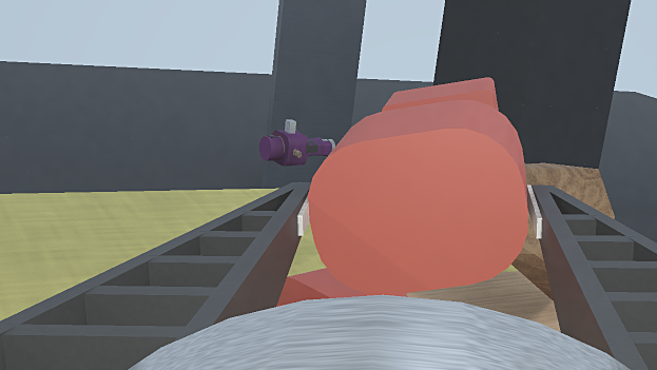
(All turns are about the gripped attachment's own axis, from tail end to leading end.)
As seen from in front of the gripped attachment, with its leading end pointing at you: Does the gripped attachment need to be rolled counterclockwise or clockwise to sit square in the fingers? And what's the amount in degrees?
Counterclockwise, 10°
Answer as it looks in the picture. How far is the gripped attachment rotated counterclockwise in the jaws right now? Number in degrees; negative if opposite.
10
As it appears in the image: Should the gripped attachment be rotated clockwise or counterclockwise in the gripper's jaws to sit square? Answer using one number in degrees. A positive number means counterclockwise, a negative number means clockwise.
-10
